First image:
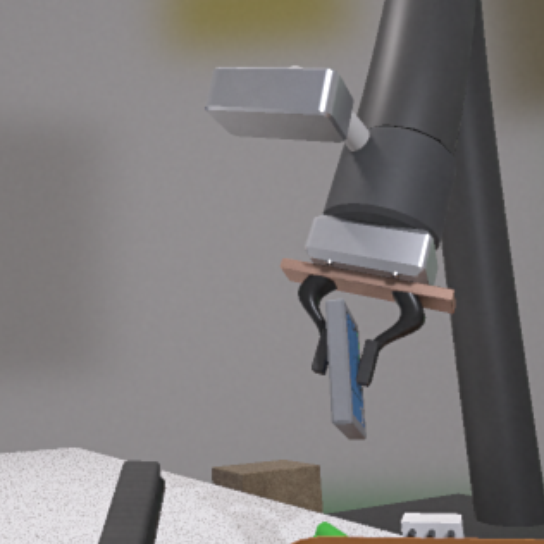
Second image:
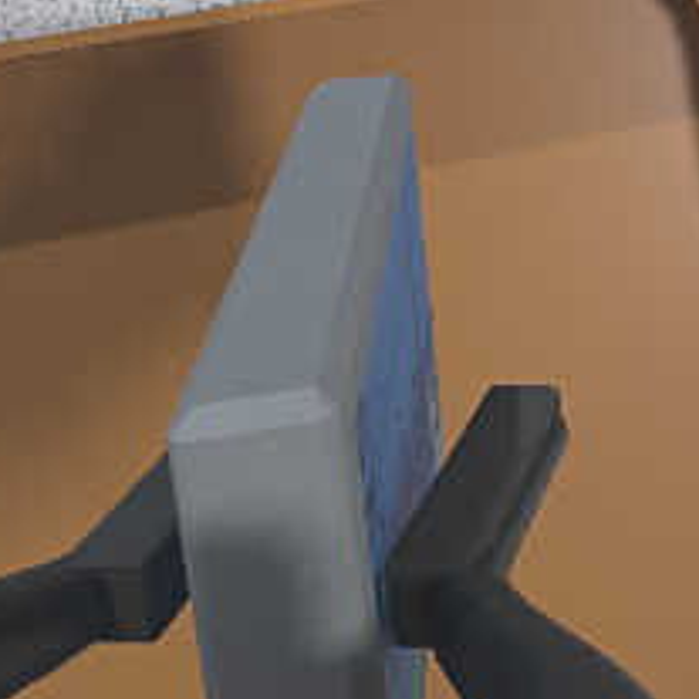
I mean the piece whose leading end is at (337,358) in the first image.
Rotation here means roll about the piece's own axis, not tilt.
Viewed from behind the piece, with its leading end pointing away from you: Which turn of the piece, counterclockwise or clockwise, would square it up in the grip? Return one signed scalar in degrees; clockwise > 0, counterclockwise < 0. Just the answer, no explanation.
-18

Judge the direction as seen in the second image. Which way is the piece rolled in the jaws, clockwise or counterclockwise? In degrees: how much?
Counterclockwise, 18°

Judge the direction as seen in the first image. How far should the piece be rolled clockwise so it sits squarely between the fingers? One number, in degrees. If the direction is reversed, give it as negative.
18
